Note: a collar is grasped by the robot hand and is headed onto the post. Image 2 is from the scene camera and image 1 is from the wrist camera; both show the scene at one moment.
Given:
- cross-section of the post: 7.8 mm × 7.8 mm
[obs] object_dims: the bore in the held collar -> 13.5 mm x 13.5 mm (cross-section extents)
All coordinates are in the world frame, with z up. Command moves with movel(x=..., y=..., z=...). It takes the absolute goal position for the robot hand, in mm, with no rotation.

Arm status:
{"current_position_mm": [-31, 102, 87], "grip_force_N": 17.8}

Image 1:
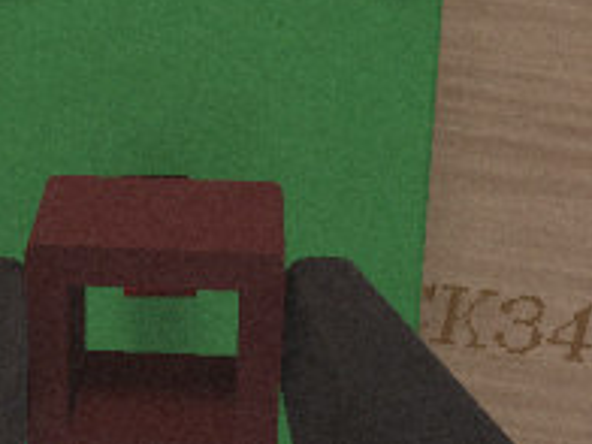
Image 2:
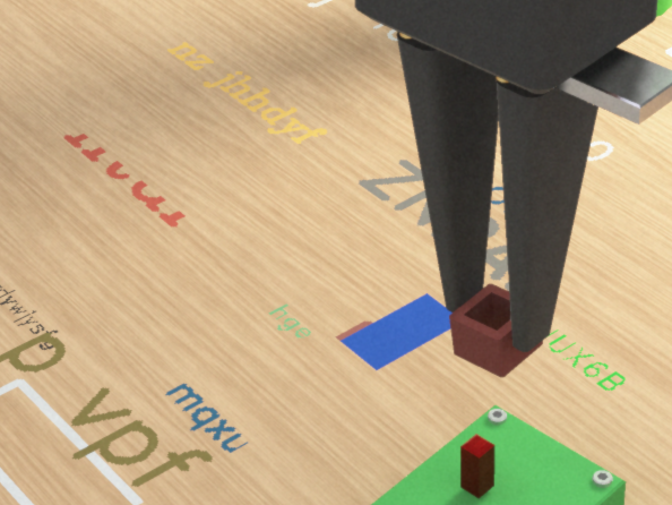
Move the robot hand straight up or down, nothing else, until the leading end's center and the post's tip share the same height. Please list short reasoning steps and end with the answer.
Now at [-31, 102, 87]
Move by [0, 0, -31]
x: -31 + 0 = -31
y: 102 + 0 = 102
z: 87 - 31 = 56
Answer: movel(x=-31, y=102, z=56)
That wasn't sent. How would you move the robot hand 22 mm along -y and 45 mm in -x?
movel(x=-76, y=80, z=87)
